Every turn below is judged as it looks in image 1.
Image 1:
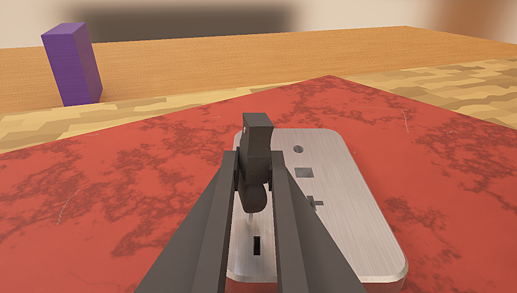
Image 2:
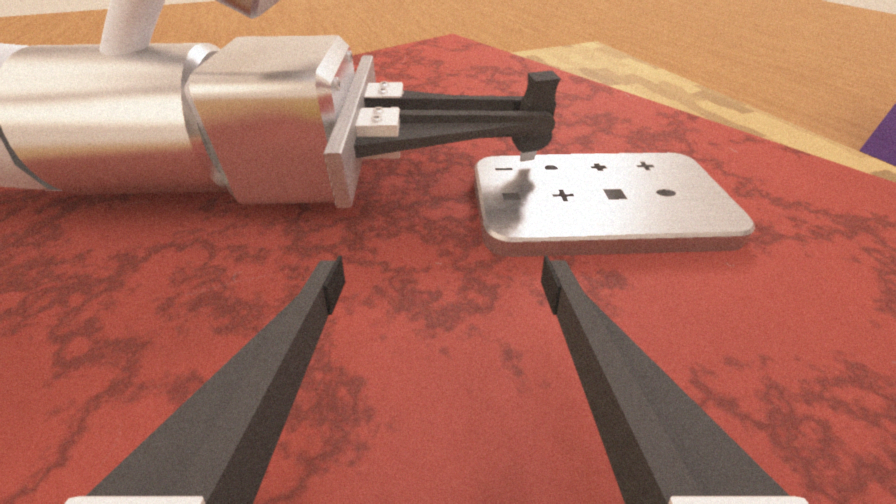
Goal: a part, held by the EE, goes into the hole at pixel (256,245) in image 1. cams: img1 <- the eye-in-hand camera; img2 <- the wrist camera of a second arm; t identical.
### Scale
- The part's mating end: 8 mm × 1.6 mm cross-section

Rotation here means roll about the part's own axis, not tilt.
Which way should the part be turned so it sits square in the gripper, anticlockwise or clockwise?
clockwise
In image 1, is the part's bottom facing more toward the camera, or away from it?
away
